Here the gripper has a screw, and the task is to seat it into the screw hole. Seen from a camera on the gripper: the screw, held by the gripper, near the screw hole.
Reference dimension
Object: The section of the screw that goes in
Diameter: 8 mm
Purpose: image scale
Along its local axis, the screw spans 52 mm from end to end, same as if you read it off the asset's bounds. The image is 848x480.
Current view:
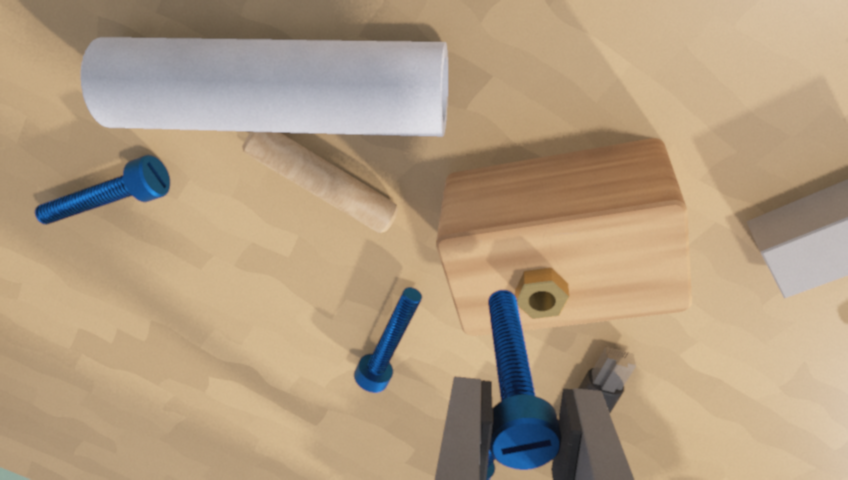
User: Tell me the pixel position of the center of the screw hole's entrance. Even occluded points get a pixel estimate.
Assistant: (542, 301)
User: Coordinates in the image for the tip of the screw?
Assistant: (502, 300)
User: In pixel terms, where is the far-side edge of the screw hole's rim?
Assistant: (541, 311)
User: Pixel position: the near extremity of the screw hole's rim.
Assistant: (542, 290)
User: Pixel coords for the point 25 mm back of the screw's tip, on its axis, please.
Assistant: (512, 361)
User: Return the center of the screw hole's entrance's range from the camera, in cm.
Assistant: 21.2 cm
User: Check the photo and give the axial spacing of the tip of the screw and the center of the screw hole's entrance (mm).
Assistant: 16.6
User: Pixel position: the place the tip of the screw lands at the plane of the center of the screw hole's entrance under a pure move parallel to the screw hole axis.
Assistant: (503, 262)
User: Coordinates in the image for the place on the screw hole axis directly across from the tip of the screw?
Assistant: (543, 340)
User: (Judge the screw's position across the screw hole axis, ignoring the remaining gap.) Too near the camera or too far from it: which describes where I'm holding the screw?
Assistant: Too near the camera.
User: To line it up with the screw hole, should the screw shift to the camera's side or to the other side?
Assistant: the other side
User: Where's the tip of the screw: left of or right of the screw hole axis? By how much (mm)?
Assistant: 11.3 mm left
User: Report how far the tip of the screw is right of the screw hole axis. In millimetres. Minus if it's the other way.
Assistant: -11.3
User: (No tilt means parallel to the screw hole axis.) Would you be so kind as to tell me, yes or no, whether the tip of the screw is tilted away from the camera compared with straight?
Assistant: Yes
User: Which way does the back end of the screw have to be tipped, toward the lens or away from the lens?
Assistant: Away from the lens
